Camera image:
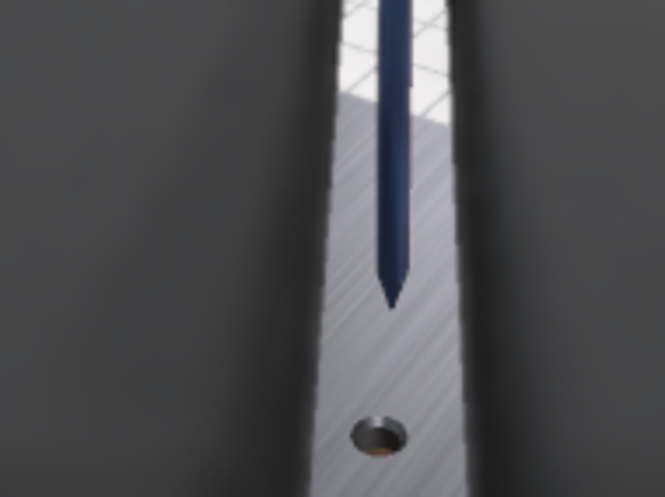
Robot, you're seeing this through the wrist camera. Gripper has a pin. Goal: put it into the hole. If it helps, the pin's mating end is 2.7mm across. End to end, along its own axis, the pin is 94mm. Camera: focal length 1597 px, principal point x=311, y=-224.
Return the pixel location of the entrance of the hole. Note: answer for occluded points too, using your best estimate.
x=379, y=435
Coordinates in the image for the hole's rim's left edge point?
x=358, y=435
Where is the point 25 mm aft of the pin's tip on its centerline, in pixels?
x=394, y=51
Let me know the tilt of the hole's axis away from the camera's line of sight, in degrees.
48°
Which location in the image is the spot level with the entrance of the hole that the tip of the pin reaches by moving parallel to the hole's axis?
x=390, y=425
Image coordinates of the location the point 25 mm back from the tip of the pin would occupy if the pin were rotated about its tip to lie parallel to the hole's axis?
x=395, y=38
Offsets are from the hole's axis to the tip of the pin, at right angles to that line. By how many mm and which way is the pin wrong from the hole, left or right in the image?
1 mm right
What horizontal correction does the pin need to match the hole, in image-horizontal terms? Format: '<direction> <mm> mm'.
left 1 mm
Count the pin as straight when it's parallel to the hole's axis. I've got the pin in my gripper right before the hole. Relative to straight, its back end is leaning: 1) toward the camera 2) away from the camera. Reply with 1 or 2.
1
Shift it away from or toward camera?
Toward
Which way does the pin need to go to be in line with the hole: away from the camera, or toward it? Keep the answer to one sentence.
It needs to go toward the camera.
